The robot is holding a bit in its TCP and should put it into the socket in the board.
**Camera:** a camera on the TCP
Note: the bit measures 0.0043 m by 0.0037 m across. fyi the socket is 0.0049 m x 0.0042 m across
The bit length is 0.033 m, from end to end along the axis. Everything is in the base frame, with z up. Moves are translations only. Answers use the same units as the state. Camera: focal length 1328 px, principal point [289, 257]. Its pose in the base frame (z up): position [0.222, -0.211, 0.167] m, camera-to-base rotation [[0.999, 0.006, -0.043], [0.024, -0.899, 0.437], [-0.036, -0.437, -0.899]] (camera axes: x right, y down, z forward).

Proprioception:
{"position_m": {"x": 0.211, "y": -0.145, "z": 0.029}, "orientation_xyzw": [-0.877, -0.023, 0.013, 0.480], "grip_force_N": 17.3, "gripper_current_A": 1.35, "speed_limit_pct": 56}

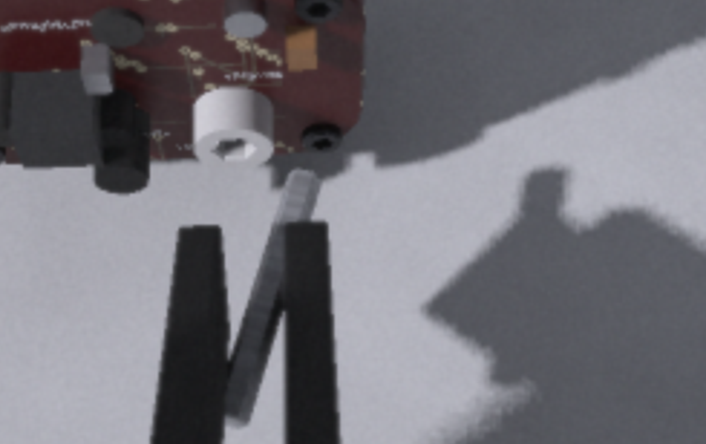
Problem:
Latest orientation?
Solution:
[-0.877, -0.023, 0.013, 0.480]

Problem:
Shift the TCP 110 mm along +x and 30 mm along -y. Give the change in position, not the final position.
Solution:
{"x": 0.110, "y": -0.030, "z": 0.000}

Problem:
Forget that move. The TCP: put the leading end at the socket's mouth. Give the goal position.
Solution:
{"x": 0.202, "y": -0.138, "z": 0.023}
